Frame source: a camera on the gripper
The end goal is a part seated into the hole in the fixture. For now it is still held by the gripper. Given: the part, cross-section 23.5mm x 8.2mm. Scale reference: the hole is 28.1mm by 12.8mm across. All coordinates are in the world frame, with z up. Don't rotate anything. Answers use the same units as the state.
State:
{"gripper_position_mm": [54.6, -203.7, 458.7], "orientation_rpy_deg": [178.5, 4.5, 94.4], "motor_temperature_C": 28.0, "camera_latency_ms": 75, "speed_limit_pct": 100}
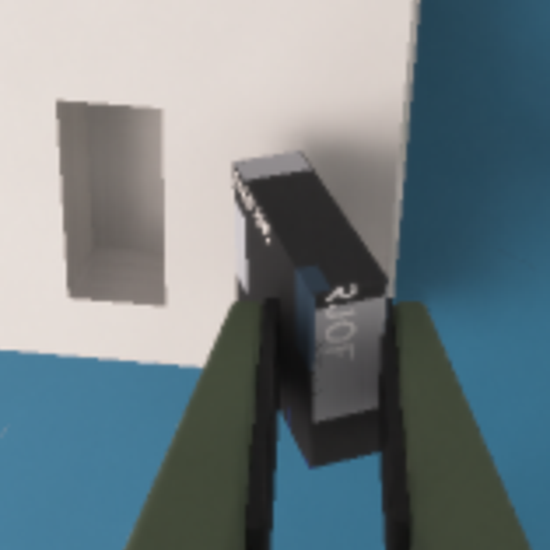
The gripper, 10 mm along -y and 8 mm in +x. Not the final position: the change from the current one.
[8.0, -10.0, 0.0]
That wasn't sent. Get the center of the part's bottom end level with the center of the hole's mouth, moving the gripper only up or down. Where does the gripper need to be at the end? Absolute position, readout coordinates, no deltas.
[54.6, -203.7, 454.7]
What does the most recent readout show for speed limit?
100%
